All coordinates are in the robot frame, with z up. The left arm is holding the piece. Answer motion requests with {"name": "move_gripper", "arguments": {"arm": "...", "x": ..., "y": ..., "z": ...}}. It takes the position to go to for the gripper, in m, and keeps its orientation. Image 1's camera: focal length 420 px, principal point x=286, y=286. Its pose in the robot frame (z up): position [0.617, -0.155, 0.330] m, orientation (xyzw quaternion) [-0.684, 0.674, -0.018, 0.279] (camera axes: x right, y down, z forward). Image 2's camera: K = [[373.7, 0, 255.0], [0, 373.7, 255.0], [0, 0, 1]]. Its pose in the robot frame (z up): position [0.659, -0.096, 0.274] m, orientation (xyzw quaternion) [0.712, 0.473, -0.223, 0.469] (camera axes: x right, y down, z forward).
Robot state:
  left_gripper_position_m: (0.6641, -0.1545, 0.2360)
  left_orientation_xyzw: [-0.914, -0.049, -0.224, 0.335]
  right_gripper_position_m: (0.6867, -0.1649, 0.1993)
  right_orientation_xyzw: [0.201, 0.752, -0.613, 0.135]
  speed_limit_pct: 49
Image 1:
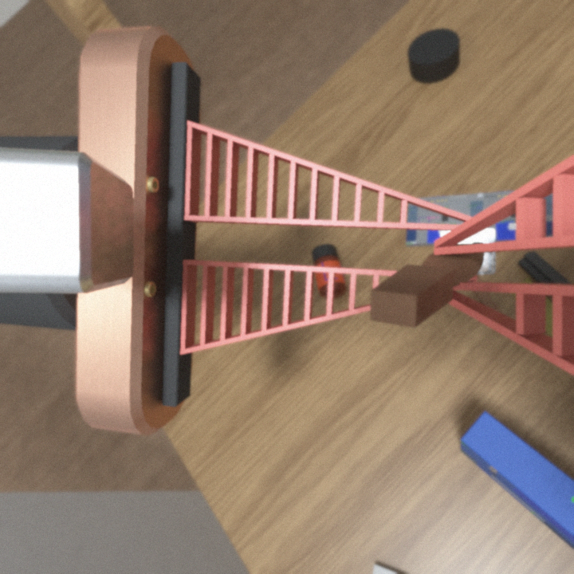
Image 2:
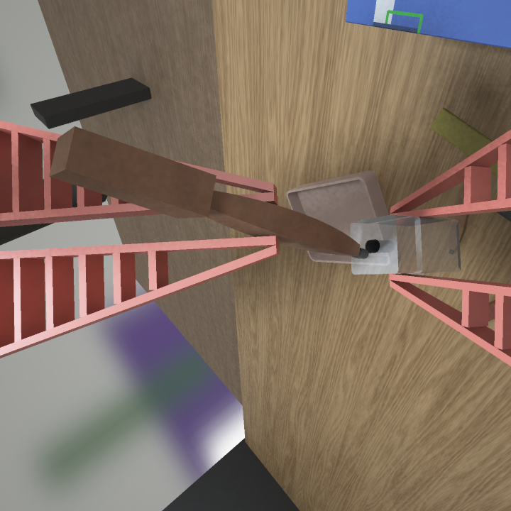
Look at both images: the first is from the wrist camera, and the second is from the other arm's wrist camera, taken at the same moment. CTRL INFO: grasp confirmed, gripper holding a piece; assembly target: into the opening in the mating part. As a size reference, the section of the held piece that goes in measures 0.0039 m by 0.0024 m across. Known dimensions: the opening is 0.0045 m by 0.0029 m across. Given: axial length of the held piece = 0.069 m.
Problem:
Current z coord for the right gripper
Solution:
0.1993

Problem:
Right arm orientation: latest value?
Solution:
[0.201, 0.752, -0.613, 0.135]

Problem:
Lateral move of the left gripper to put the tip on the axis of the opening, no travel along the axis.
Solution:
{"name": "move_gripper", "arguments": {"arm": "left", "x": 0.6627, "y": -0.1515, "z": 0.2353}}
